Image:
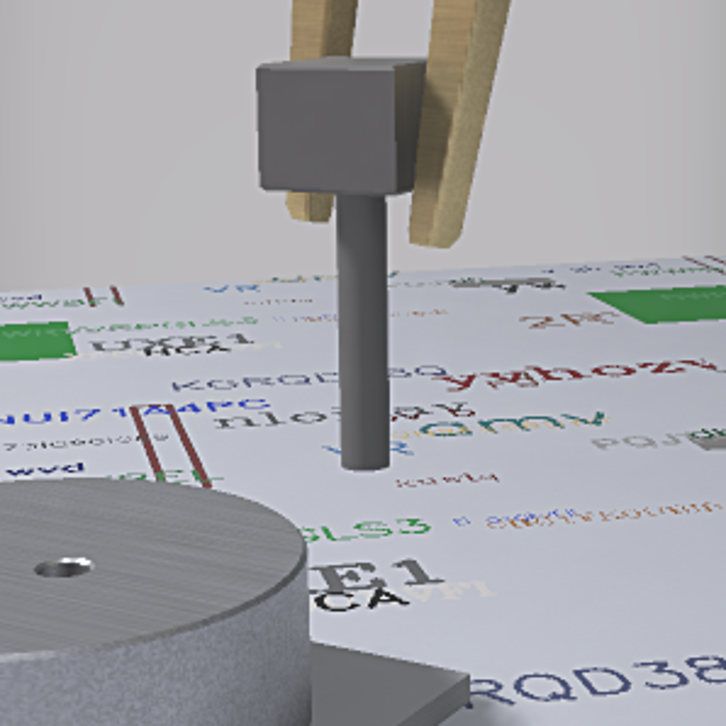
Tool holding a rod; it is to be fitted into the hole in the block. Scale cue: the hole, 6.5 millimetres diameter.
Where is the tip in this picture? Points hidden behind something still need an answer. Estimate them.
[365, 464]
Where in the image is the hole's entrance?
[64, 567]
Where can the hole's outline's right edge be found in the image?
[91, 566]
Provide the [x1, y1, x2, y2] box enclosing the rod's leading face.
[340, 458, 390, 471]
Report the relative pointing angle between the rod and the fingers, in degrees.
9
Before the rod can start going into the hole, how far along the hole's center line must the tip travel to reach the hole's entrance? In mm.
12 mm
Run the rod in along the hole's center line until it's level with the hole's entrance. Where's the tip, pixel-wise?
[367, 557]
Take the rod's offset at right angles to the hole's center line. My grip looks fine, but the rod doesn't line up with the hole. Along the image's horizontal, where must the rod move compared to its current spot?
To the left of it.
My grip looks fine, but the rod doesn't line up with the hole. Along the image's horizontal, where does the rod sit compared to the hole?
To the right of it.
